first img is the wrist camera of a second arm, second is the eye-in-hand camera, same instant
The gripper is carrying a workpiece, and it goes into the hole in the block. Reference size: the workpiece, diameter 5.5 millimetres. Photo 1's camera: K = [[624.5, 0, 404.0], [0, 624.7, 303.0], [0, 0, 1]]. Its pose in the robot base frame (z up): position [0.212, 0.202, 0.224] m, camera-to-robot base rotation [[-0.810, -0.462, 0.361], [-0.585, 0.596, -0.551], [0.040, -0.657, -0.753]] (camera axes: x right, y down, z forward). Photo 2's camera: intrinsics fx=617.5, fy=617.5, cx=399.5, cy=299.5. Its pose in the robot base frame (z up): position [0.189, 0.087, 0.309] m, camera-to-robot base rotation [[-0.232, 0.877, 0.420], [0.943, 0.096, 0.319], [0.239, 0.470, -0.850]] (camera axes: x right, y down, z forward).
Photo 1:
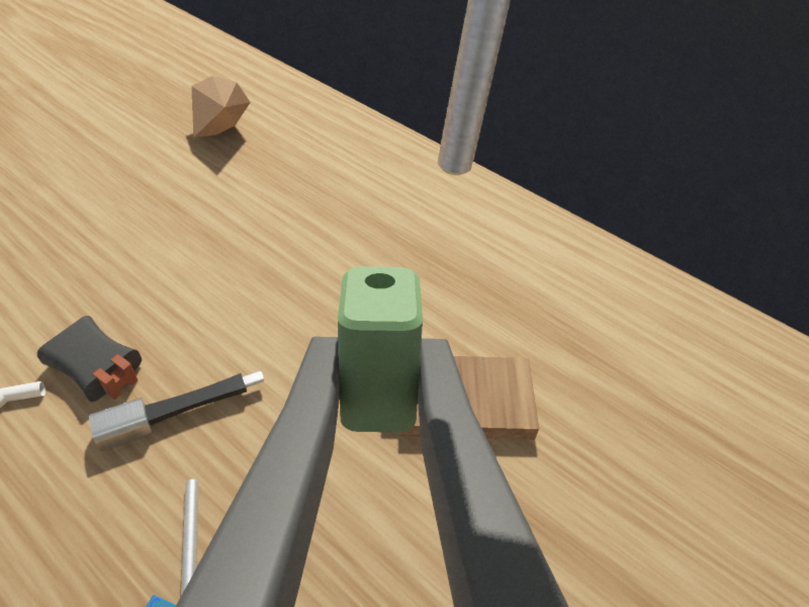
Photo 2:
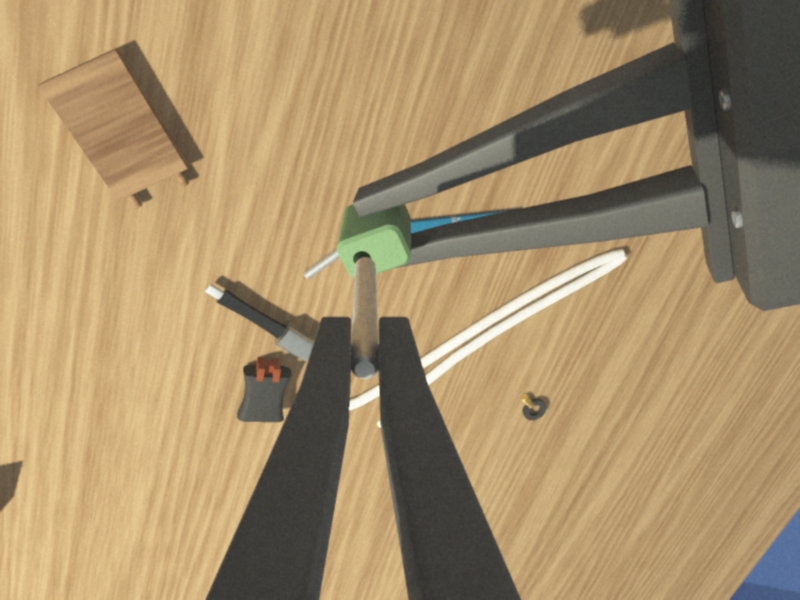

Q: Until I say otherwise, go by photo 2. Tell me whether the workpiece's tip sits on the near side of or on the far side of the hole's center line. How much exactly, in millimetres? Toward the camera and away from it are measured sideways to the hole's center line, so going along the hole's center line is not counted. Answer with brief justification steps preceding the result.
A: Photo 2: tip at [365, 265], hole at [362, 259]
Photo 1: tip at [453, 169], hole at [380, 280]
Let g be the gap along the axis, d the offset away from photo 2's camera, and s the offset to the right in photo 2
s ≈ 1.1 mm
In photo 2 it looks 1.6 mm out along the axis: 0.52 g + 0.85 d = 1.6
In photo 1 it looks 17.9 mm out along the axis: 0.86 g + 0.26 d - 0.45 s = 17.9
Solving: g = 25.5 mm, d = -13.7 mm
Answer: 13.7 mm to the near side

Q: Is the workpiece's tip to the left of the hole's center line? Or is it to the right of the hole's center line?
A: right

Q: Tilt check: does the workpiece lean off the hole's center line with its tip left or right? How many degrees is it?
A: 3° left

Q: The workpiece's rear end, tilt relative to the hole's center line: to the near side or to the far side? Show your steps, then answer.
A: If it were straight, the workpiece would be seen about 32° from end-on
It's seen about 24° from end-on
Its rear end leans 32 - 24 = 8° to the near side, so its tip points to the far side
Answer: near side
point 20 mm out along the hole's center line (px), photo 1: [381, 181]
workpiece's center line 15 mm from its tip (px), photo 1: [473, 75]
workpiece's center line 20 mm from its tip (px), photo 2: [365, 299]
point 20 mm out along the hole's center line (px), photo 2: [357, 295]
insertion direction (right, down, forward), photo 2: [0.02, -0.57, 0.82]
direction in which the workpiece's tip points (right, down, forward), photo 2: [-0.05, -0.45, 0.89]
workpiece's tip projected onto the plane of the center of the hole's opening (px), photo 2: [370, 220]
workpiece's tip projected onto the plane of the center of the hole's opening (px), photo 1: [442, 304]
